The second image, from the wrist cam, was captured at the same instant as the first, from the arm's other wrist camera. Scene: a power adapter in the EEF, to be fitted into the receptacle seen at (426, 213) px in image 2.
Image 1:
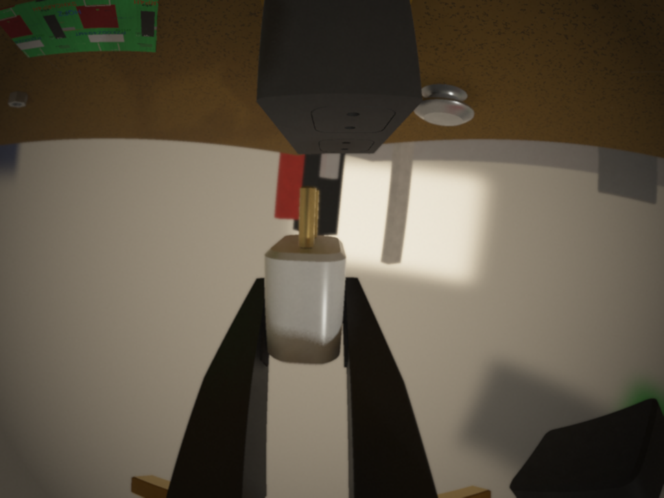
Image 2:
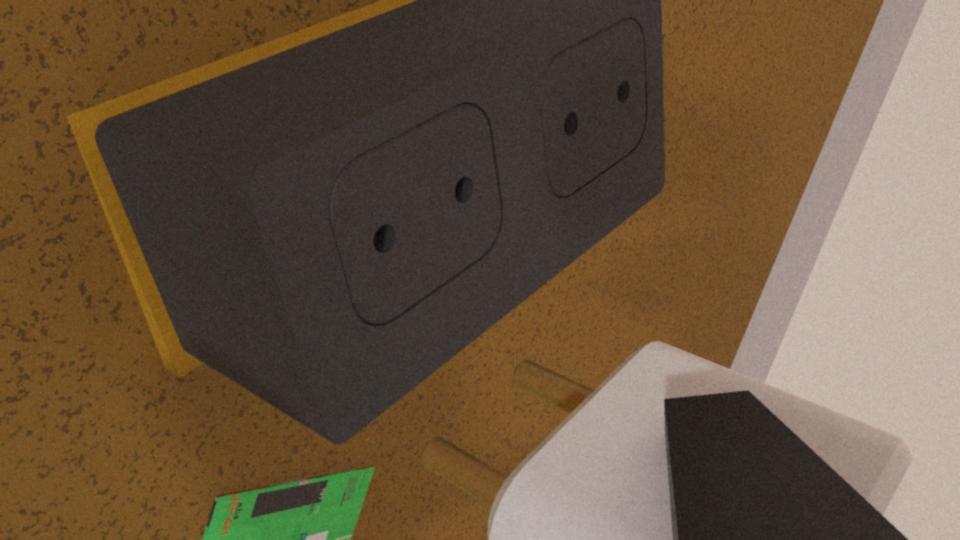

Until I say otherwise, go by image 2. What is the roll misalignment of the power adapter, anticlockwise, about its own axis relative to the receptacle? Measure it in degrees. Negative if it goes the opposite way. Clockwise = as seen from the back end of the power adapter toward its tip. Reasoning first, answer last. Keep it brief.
Across its tip, its midline runs from [419, 459] to [528, 364]
Matched to the receptacle, that would run from [419, 460] to [528, 363]
So it's rolled about 0°
Answer: 0
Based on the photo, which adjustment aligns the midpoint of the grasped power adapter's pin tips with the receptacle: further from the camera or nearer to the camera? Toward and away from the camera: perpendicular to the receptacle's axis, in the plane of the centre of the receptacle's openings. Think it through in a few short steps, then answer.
Image 2: tip at [477, 409], receptacle at [426, 213]
Image 1: tip at [310, 187], receptacle at [351, 121]
Let g be the gap along the axis, d the offset away from image 2's camera, and s the offset downward in image 2
s ≈ 24.8 mm
In image 2 it looks 14.6 mm out along the axis: 0.73 g + 0.68 d - 0.09 s = 14.6
In image 1 it looks -12.8 mm across the axis (right is positive): -0.75 d - 0.66 s = -12.8
Solving: g = 27.5 mm, d = -4.8 mm
Answer: further
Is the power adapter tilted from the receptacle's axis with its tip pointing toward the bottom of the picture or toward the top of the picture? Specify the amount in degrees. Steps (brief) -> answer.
Tip at [477, 409]
20 mm back along its center line: [598, 473]
If it were straight, that would be at [597, 467]
The difference has a component of 6.0 px toward the bottom of the picture
At about 8.13 px/mm, that's 6.0 / 8.13 = 0.7 mm
Its back end leans asin(0.7 / 20) = 2° that way, so its tip points toward the top of the picture
Answer: up, 2 deg
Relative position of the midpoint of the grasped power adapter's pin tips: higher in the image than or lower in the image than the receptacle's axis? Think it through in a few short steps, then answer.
Tip at [477, 409], receptacle at [426, 213]
Gap along the axis ≈ 27.2 mm
Pushed straight in, it lands at [352, 347]
Its miss has a component of 151.8 px toward the bottom of the picture
Scale that way ≈ 6.12 px/mm
Offset = 151.8 / 6.12 = 24.8 mm
Answer: lower
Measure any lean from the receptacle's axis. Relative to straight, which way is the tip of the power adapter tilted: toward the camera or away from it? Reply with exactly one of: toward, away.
toward
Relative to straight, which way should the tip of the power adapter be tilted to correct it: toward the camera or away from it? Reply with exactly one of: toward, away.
away
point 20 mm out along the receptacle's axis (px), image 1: [352, 171]
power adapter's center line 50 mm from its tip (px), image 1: [306, 335]
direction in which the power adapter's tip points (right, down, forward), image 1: [0.04, -0.98, -0.20]
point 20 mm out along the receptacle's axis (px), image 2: [519, 241]
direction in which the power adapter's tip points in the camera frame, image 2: [-0.75, -0.30, 0.59]
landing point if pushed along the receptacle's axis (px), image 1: [310, 104]
